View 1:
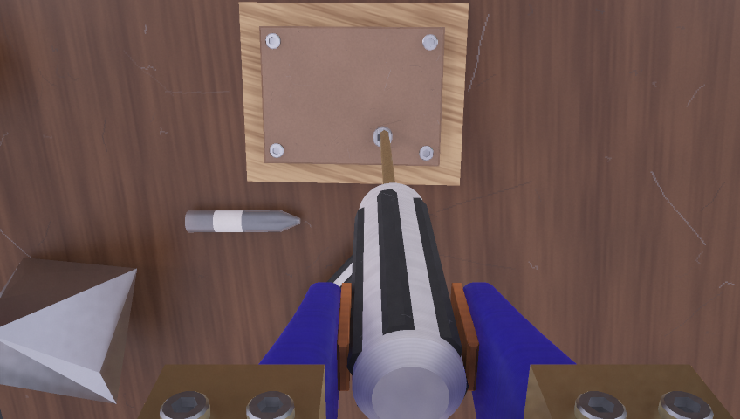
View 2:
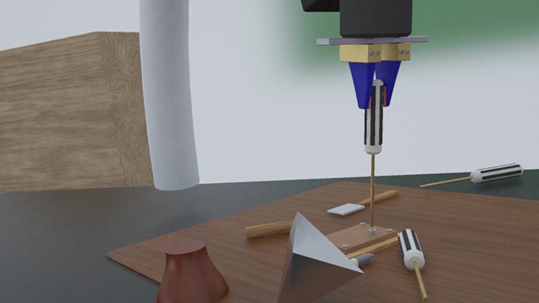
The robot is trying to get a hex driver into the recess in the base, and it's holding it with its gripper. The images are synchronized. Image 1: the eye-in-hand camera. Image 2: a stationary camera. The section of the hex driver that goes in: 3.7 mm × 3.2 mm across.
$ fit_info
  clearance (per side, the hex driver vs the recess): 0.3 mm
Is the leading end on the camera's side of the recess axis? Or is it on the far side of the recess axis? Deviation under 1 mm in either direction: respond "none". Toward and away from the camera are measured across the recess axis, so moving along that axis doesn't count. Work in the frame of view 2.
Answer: far side
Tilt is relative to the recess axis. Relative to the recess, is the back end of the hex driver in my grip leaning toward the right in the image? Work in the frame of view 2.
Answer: Yes
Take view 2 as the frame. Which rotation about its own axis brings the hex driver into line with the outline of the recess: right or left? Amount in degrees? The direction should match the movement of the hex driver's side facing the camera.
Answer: left, 4°
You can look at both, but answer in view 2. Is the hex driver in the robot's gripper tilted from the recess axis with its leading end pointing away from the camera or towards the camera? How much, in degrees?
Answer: away, 3°
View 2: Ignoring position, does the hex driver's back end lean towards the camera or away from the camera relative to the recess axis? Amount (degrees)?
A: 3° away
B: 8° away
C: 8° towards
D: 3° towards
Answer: D
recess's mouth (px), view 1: [382, 137]
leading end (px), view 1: [384, 134]
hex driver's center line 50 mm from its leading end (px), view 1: [388, 176]
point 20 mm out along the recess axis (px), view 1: [380, 145]
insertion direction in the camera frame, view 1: [0.06, -0.27, 0.96]
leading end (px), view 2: [371, 226]
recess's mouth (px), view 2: [372, 229]
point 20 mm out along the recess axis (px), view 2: [370, 210]
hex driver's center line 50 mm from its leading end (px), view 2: [372, 180]
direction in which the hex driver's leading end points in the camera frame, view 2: [0.02, 0.98, 0.20]
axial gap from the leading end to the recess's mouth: 2.5 mm
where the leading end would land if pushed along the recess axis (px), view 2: [372, 228]
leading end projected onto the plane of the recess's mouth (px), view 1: [384, 133]
